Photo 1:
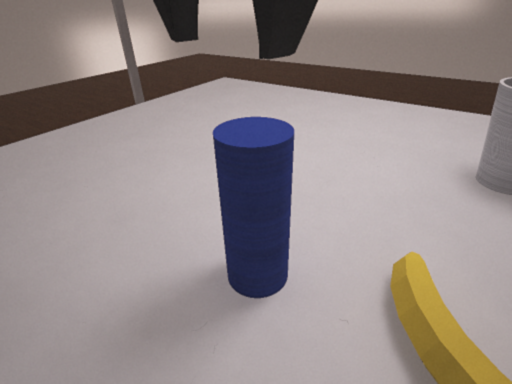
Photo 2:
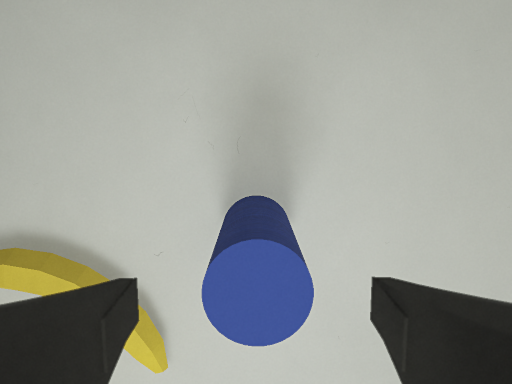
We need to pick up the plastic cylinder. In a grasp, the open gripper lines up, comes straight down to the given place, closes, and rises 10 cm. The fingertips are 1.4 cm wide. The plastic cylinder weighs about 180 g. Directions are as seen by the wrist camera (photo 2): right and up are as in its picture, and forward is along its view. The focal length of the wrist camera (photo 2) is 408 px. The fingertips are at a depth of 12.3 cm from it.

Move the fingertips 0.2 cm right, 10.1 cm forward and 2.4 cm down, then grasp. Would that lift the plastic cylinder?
Yes

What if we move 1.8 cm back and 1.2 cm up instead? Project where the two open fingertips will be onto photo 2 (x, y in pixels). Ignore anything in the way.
[118, 271] and [389, 270]

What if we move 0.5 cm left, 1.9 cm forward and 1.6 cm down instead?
[140, 329] and [341, 328]

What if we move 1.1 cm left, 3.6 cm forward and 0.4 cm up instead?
[138, 263] and [317, 262]
